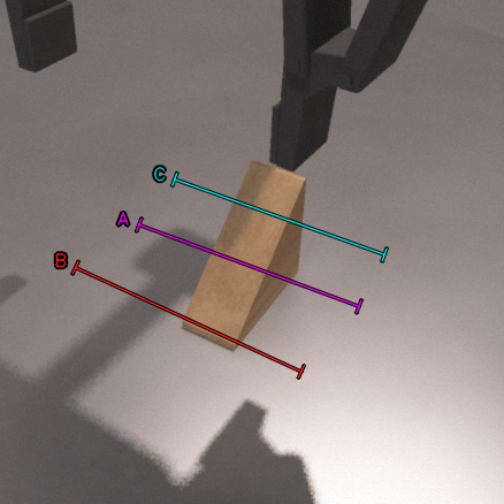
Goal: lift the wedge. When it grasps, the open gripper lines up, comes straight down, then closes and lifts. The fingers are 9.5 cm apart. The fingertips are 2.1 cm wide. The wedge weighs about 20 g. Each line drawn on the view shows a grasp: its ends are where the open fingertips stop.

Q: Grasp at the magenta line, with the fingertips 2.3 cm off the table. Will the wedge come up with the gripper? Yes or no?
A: Yes
